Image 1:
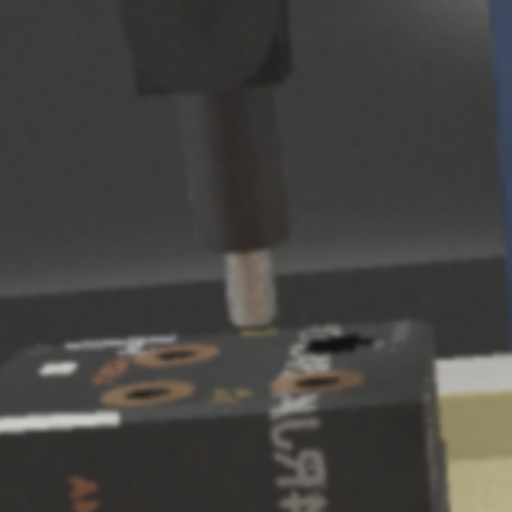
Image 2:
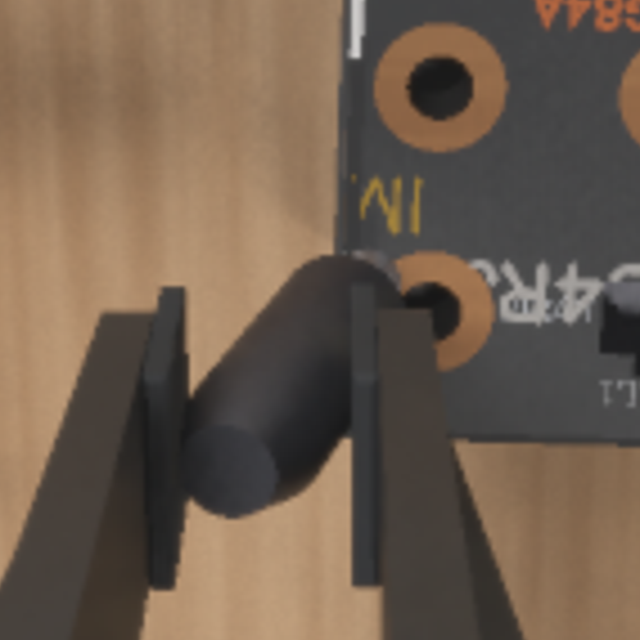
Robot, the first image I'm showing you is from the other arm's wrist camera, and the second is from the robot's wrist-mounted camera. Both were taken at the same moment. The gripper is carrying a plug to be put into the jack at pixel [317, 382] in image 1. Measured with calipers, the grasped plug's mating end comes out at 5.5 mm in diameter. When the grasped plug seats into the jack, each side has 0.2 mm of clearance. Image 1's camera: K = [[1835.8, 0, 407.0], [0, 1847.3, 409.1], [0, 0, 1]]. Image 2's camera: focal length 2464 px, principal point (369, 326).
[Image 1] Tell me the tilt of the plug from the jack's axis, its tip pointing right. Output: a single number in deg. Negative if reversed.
1
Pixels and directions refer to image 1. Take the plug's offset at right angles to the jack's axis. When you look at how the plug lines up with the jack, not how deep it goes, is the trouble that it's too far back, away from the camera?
No
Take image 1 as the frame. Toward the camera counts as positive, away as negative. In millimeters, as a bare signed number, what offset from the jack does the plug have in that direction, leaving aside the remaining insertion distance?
4.7
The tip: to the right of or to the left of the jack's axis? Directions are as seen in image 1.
Left
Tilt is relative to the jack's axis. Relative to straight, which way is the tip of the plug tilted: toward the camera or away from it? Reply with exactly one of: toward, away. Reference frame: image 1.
away
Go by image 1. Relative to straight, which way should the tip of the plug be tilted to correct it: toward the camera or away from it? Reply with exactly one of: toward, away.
toward
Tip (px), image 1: (254, 321)
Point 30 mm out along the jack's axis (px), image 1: (294, 135)
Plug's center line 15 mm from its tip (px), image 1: (240, 203)
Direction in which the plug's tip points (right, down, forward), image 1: [0.07, 0.88, 0.47]
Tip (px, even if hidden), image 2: (372, 276)
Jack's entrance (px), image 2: (429, 312)
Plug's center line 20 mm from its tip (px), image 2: (315, 353)
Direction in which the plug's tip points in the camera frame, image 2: [0.23, -0.33, 0.92]
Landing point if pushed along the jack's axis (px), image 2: (371, 245)
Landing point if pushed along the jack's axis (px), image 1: (261, 396)
